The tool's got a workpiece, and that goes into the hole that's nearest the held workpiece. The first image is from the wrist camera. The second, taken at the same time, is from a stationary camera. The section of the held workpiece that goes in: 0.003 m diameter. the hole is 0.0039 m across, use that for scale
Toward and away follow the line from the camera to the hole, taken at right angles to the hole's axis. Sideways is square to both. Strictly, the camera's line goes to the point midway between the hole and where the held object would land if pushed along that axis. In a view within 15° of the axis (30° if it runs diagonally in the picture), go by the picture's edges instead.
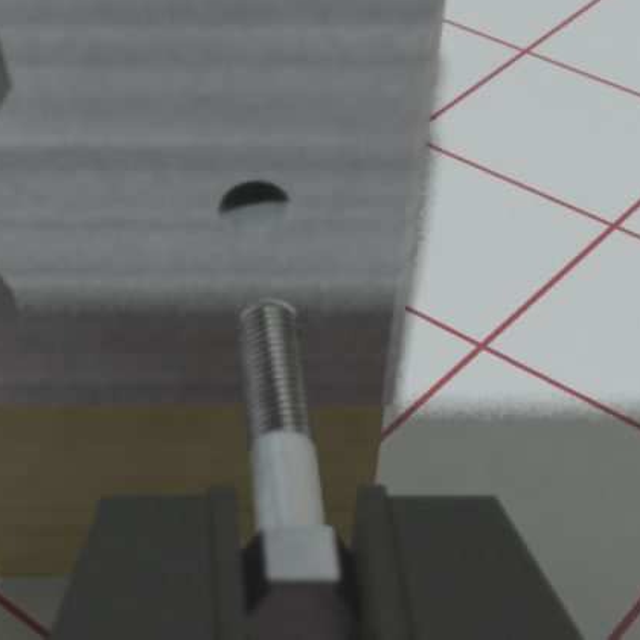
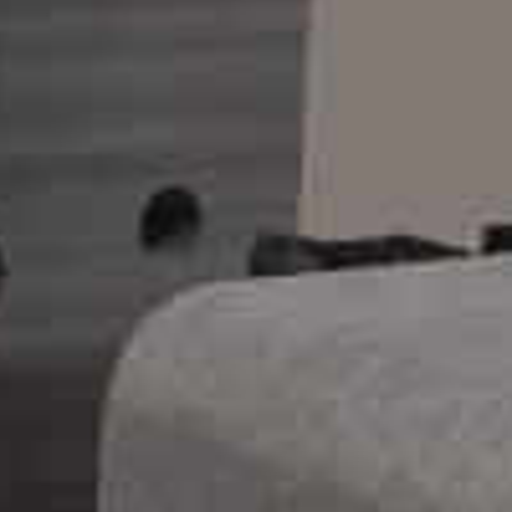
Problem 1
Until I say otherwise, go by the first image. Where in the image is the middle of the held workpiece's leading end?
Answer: (268, 321)
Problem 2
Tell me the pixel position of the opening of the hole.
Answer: (254, 210)
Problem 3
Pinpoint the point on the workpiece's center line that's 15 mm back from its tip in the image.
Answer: (293, 556)
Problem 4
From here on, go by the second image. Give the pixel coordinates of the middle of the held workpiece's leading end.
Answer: (269, 257)
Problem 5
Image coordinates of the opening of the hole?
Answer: (171, 225)
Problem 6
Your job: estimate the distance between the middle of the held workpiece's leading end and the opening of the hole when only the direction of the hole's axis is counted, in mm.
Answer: 9 mm
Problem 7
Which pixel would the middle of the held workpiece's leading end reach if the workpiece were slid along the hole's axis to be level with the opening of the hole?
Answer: (172, 230)
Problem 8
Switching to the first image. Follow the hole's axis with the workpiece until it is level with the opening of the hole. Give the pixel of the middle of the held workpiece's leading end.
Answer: (257, 215)
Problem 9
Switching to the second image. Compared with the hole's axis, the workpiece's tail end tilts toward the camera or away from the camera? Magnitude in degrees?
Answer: 0 degrees
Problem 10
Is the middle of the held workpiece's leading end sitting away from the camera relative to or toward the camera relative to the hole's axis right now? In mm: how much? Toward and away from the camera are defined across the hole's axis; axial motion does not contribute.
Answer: 0 mm
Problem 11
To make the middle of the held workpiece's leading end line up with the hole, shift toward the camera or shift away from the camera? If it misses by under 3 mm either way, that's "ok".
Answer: ok
